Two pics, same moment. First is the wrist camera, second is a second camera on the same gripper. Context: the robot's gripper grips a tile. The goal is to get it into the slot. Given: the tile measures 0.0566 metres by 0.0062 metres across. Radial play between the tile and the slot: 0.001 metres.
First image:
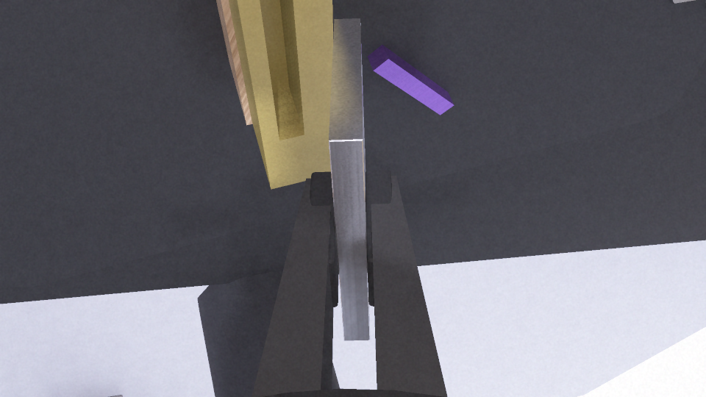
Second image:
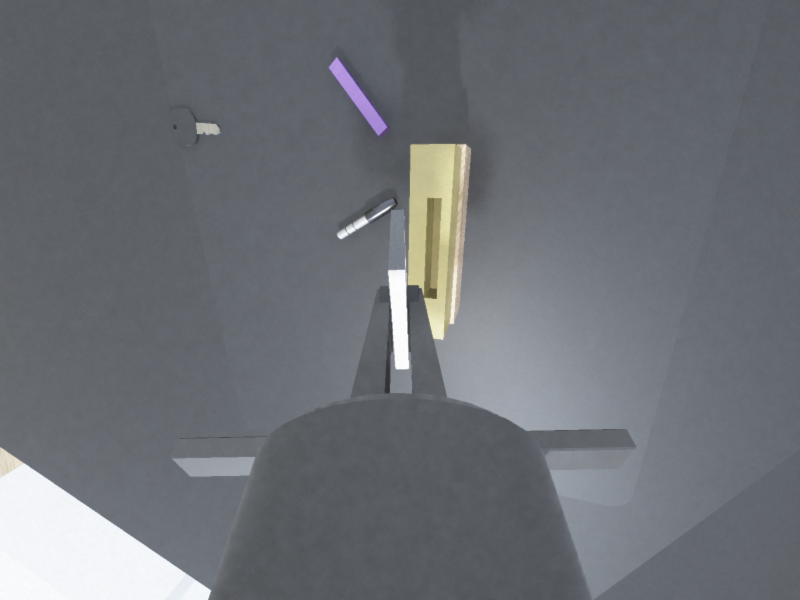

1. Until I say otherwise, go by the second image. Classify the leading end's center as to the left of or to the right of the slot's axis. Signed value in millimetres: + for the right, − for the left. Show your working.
Leading end at [399, 259], slot at [432, 250]
Gap along the axis ≈ 20.9 mm
Pushed straight in, it lands at [410, 251]
Its miss has a component of 22.1 px to the left
Scale that way ≈ 1.68 px/mm
Offset = 22.1 / 1.68 = 13.2 mm
=> -13.2
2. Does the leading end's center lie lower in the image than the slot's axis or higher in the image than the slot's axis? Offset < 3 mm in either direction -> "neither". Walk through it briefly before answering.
Leading end at [399, 259], slot at [432, 250]
Gap along the axis ≈ 20.9 mm
Pushed straight in, it lands at [410, 251]
Its miss has a component of 2.4 px toward the bottom of the picture
Scale that way ≈ 1.7 px/mm
Offset = 2.4 / 1.7 = 1.4 mm
=> neither
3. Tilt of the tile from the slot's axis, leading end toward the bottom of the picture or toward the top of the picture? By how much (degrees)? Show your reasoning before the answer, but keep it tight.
Leading end at [399, 259]
50 mm back along its center line: [399, 325]
If it were straight, that would be at [363, 287]
The difference has a component of 38.8 px toward the bottom of the picture
At about 2.29 px/mm, that's 38.8 / 2.29 = 16.9 mm
Its back end leans asin(16.9 / 50) = 20° that way, so its leading end points toward the top of the picture
=> up, 20 degrees
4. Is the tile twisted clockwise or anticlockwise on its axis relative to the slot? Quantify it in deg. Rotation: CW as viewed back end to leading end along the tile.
0 degrees
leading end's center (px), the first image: [352, 119]
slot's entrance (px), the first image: [285, 75]
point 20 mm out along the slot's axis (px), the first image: [303, 131]
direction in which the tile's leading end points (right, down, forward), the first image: [0.00, -0.64, 0.77]
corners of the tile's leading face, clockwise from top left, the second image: [391, 209], [404, 209], [407, 300], [396, 300]
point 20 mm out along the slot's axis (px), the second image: [424, 258]
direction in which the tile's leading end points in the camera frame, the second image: [0.00, -0.64, 0.77]
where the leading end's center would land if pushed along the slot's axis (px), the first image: [330, 61]
